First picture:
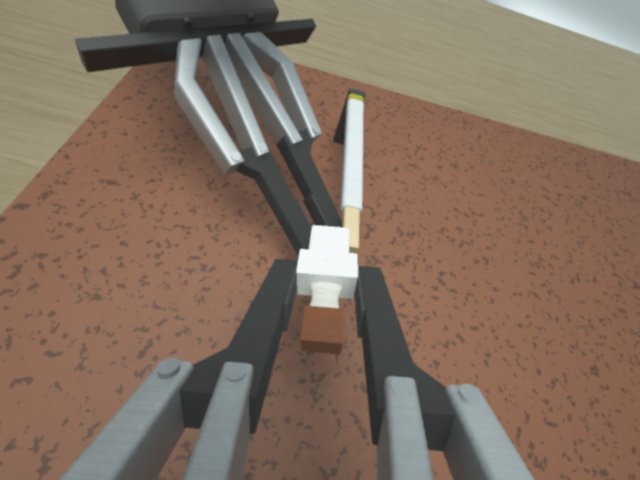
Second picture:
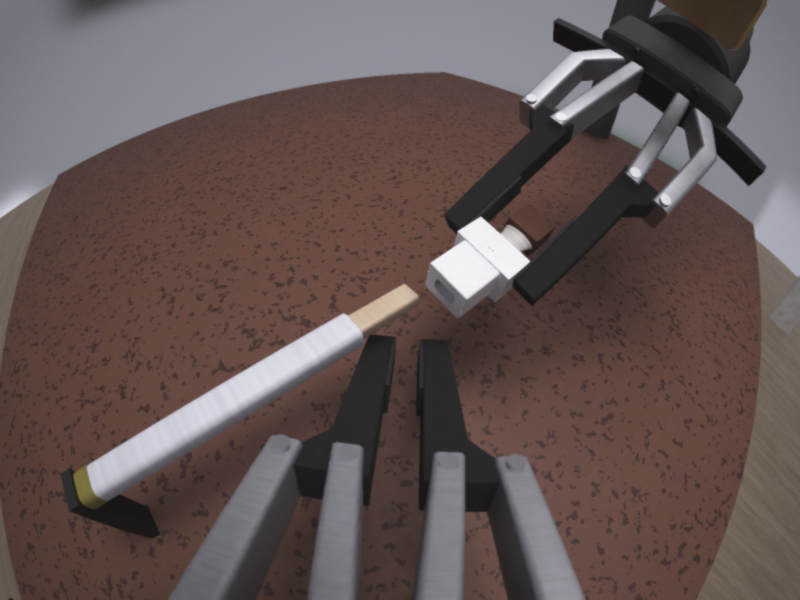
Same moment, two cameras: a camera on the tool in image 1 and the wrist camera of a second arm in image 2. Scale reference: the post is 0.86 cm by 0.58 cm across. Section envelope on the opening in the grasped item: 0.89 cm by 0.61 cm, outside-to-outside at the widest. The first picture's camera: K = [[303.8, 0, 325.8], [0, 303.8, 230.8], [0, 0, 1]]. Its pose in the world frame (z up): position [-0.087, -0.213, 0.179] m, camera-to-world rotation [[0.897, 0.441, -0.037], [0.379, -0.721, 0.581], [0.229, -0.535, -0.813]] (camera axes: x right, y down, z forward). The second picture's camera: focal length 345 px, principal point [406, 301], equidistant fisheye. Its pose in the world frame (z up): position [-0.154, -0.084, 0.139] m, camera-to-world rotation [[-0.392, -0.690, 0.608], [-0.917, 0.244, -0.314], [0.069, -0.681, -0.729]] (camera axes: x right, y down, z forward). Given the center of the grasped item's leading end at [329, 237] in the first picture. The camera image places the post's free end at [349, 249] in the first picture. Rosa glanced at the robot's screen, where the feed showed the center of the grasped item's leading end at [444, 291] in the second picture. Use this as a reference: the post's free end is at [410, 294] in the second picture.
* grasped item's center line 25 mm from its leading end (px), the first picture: [326, 281]
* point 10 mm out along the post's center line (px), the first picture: [349, 266]
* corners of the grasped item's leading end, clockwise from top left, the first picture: [312, 225], [349, 228], [346, 248], [311, 245]
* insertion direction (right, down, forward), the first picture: [0.08, -0.82, 0.56]
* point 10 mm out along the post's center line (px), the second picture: [430, 283]
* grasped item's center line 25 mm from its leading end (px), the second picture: [494, 255]
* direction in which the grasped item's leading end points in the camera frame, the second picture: [-0.77, 0.54, -0.35]
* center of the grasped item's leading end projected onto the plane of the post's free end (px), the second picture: [439, 294]
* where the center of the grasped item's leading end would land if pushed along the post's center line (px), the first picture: [330, 233]

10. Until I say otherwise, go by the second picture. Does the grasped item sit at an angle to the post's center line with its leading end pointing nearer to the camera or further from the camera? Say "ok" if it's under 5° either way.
further

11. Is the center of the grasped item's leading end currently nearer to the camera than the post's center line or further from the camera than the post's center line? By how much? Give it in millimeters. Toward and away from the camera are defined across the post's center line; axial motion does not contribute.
15.9 mm nearer

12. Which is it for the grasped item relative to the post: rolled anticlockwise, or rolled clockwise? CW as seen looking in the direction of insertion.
anticlockwise

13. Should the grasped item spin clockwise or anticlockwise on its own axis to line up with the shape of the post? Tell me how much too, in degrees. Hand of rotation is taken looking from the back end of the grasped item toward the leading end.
11.3° clockwise

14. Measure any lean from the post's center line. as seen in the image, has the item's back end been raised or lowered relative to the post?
it's been raised.

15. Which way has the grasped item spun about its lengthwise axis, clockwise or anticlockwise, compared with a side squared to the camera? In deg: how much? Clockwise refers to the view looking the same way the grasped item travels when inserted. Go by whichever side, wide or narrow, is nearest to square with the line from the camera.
17.6° clockwise

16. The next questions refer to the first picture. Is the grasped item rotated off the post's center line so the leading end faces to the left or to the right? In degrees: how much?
0.5° left

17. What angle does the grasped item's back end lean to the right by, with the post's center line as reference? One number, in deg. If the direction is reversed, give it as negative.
0.5
